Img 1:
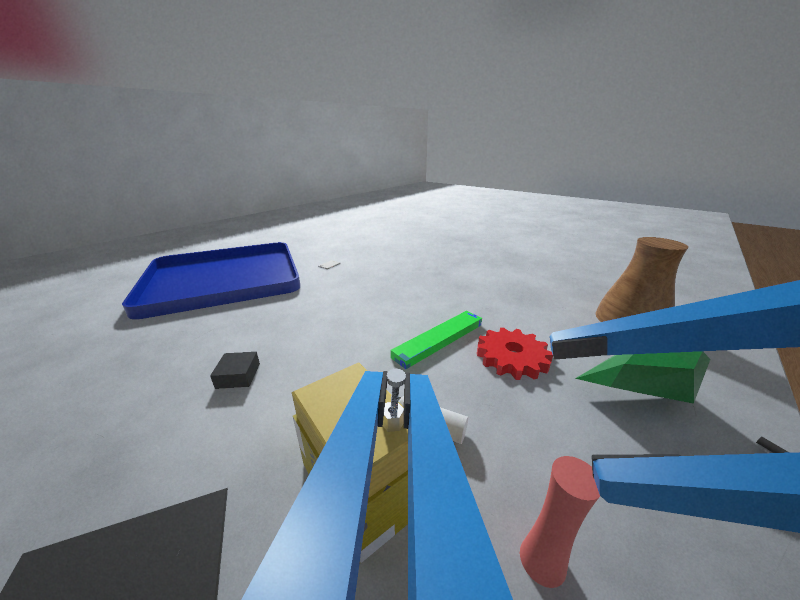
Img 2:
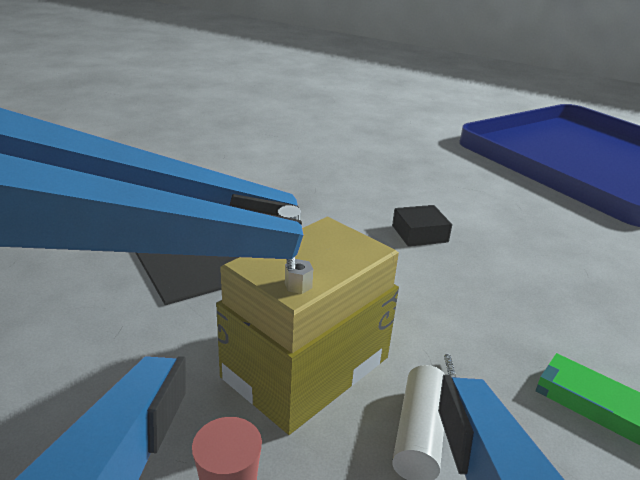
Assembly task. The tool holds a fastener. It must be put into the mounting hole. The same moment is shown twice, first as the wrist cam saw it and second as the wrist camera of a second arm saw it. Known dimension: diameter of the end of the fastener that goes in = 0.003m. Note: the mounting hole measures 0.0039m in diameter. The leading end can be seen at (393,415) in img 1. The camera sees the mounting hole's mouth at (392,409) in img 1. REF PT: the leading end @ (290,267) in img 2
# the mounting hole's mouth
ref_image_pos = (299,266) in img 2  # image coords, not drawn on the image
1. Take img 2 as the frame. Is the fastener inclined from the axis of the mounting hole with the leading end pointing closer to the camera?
No

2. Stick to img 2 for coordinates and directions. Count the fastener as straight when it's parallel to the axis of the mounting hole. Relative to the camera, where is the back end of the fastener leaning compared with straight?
Toward the camera

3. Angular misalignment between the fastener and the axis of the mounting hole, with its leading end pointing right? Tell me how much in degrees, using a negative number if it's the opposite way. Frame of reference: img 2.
2.6

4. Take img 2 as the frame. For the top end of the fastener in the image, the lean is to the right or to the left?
left

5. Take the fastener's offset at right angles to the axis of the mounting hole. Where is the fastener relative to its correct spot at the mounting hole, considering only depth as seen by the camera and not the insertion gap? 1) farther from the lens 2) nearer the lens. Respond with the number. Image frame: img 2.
2

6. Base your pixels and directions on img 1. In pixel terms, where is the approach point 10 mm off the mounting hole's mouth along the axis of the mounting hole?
(392,391)

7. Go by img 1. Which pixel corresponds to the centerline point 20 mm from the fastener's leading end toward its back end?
(396,379)

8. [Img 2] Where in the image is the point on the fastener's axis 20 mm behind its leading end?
(289,216)

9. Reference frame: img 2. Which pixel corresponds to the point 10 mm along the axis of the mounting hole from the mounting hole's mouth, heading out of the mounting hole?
(300,241)

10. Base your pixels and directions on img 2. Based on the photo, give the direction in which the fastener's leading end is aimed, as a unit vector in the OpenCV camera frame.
[-0.01, 0.82, 0.57]

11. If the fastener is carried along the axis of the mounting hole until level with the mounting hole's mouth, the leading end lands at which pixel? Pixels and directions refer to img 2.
(290,268)

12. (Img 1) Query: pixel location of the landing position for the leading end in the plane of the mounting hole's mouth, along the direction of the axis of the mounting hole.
(393,415)

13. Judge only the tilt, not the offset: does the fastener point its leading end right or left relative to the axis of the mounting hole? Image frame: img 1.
Left

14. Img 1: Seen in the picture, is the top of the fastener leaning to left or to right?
right
